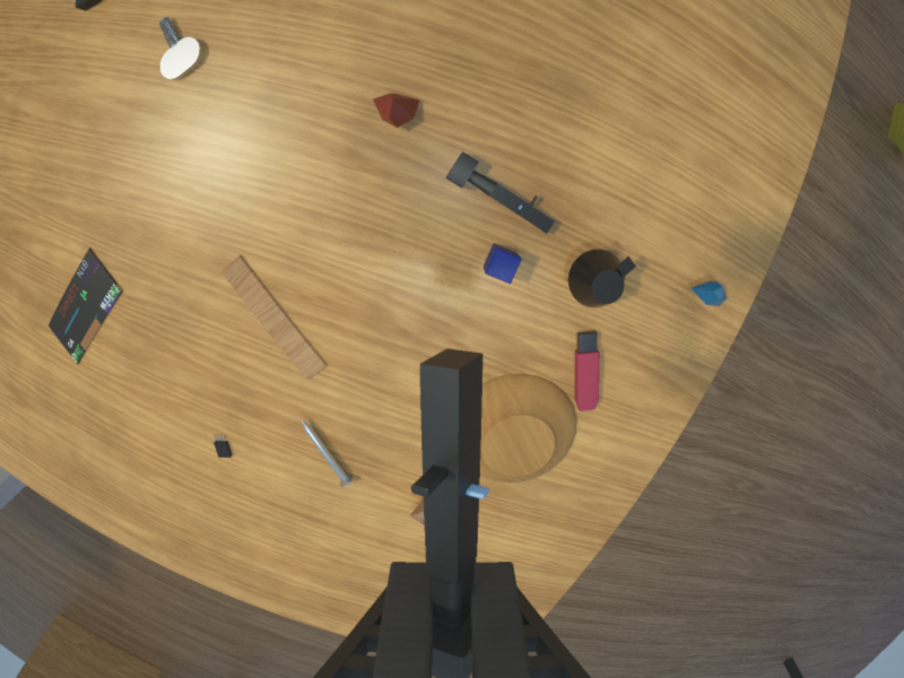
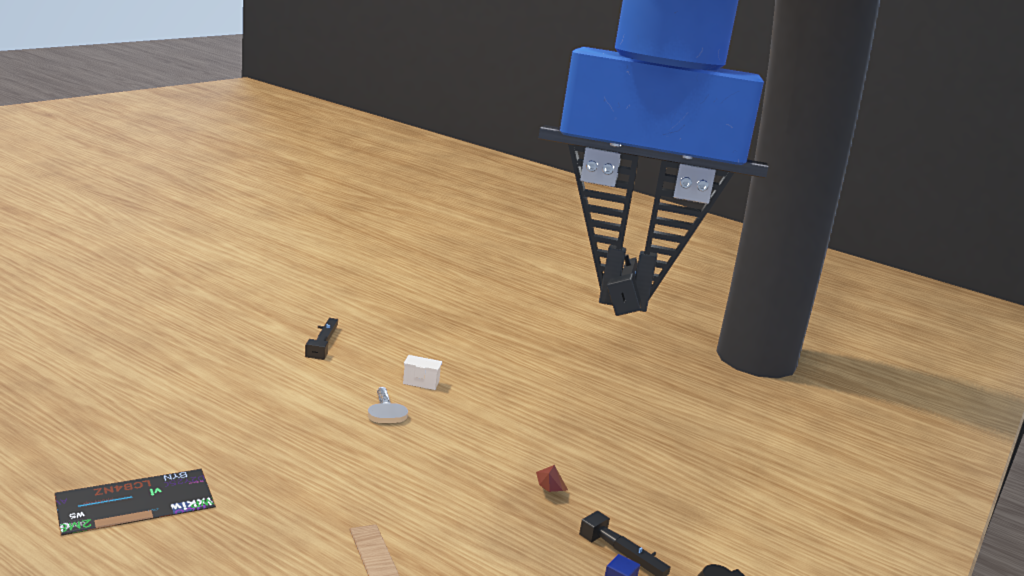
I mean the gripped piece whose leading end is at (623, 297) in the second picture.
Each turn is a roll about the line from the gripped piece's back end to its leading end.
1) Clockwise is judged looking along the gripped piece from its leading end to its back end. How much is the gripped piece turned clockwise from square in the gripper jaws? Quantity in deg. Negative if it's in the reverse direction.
-26
